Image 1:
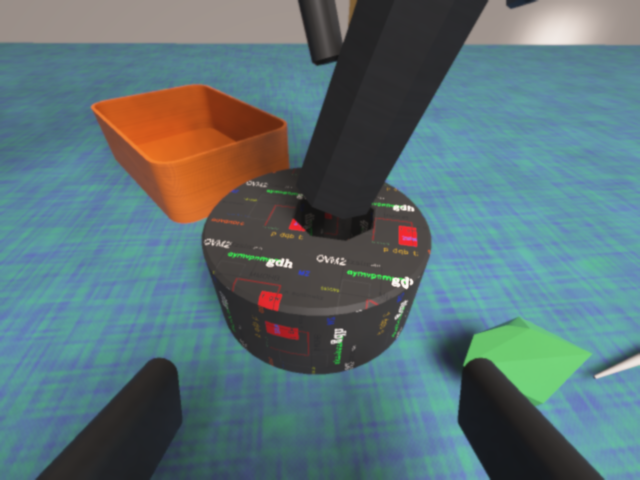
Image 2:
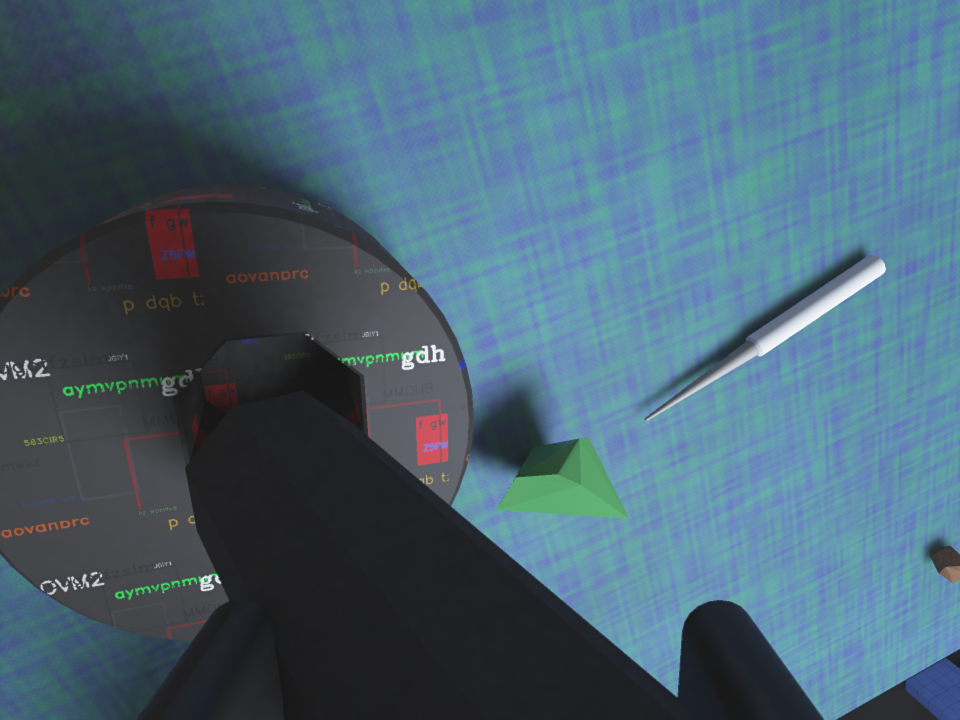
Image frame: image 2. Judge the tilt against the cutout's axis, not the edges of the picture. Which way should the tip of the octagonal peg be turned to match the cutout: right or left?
Right

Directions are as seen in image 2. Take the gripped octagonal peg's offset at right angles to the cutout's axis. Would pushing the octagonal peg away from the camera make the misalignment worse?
Yes

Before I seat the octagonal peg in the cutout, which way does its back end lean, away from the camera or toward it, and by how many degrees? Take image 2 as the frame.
Toward the camera, by 2.1 degrees.

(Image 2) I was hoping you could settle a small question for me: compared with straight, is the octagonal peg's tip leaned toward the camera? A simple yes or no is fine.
No
